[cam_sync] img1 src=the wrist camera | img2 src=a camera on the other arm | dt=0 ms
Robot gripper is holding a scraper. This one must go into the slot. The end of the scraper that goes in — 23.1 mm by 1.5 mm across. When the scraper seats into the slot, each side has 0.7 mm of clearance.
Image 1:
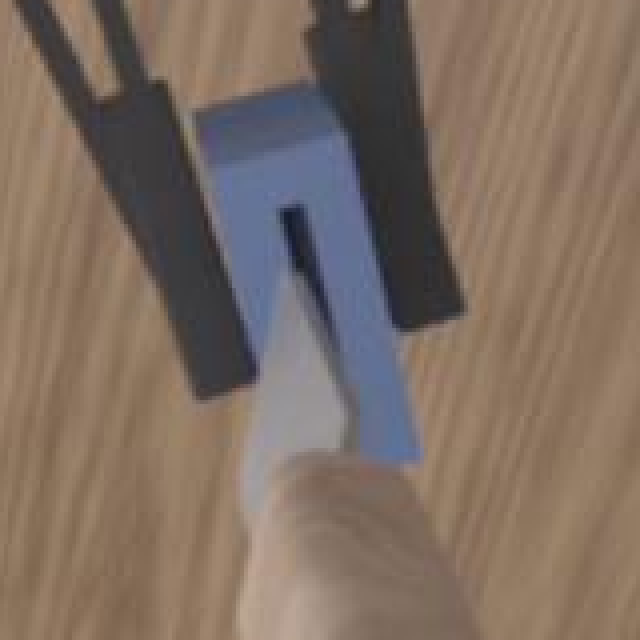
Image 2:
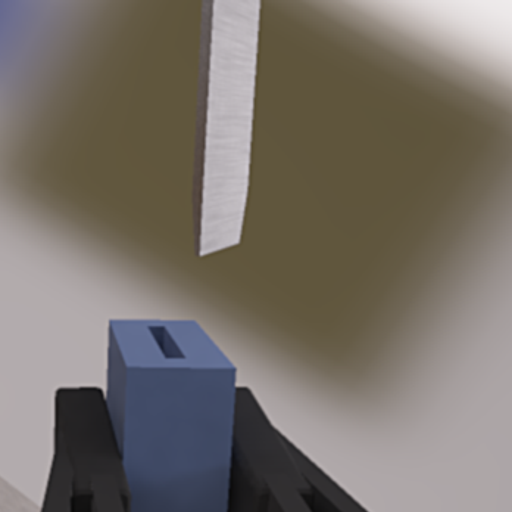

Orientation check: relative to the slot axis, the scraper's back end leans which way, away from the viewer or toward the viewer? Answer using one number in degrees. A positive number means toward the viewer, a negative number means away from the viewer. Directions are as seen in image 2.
0
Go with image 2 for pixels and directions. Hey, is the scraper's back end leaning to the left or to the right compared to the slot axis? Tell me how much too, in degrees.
0°
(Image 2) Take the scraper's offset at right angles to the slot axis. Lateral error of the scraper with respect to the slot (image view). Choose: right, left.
Right
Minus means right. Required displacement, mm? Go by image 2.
7 mm
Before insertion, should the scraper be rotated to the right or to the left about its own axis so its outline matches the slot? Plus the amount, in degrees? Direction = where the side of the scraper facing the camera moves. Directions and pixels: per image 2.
26° right
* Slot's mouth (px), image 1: (318, 318)
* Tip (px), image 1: (264, 370)
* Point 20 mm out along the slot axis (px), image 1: (339, 366)
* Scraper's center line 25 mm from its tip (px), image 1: (286, 438)
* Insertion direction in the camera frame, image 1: [0.00, -0.39, 0.92]
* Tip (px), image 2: (218, 248)
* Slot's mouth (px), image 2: (164, 340)
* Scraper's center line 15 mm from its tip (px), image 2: (224, 141)
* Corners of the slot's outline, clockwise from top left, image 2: (146, 325), (164, 326), (186, 358), (165, 358)
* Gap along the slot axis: 14 mm
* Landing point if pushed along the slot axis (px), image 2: (212, 341)
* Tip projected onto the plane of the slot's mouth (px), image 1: (253, 337)
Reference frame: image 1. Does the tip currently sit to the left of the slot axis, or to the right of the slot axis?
Left
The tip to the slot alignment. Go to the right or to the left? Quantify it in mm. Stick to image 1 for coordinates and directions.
7 mm right
